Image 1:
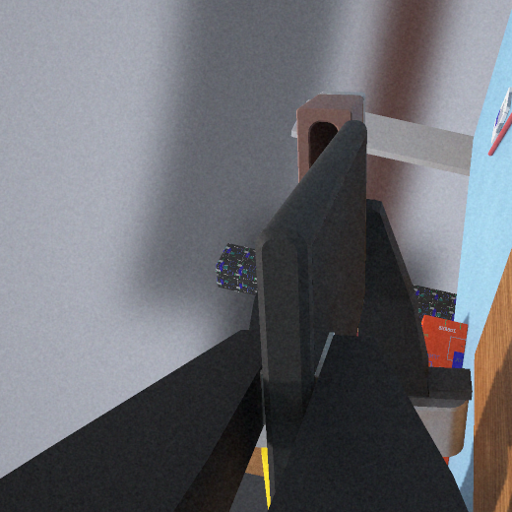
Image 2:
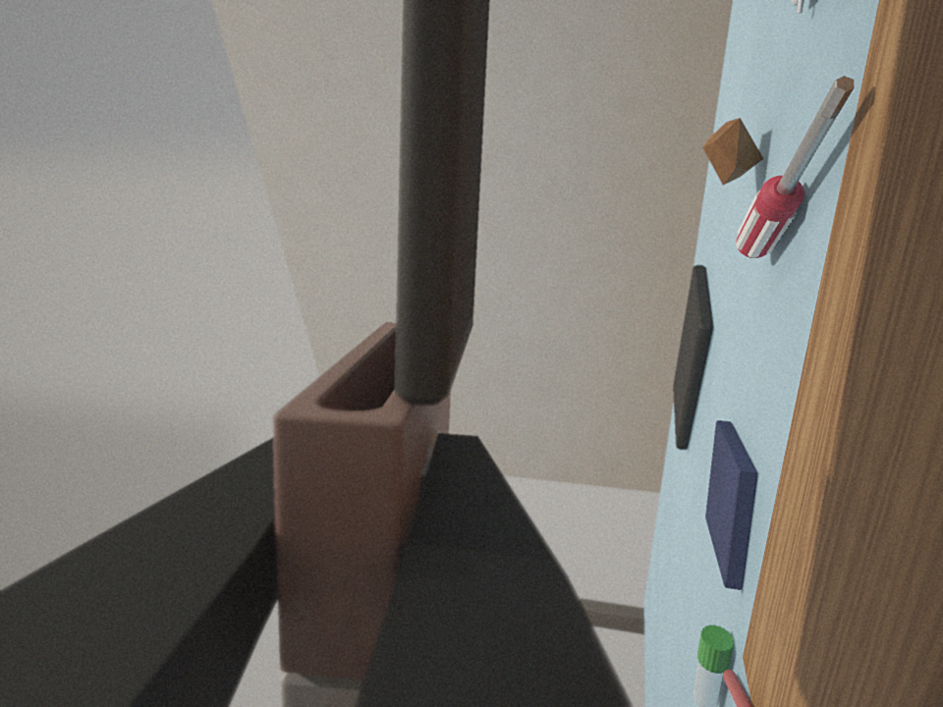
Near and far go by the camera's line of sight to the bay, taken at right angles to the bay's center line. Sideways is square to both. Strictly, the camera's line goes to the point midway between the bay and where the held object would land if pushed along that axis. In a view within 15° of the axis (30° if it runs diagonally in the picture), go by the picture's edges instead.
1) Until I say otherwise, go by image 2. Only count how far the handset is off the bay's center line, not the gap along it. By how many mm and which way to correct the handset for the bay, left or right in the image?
10 mm left
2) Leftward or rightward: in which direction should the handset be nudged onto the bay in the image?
Leftward
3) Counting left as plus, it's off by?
-10 mm
